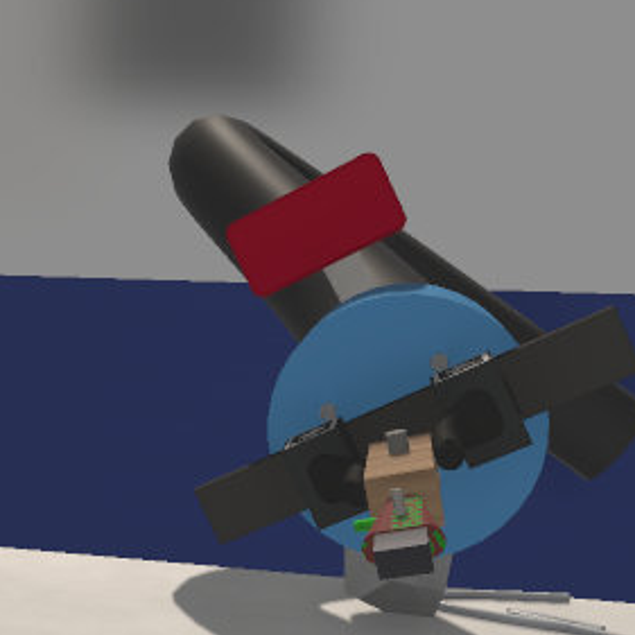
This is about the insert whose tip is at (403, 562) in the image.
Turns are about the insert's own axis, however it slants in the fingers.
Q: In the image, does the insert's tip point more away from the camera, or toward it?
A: Toward
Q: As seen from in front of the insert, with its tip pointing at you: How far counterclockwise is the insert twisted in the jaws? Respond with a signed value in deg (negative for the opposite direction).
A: -13
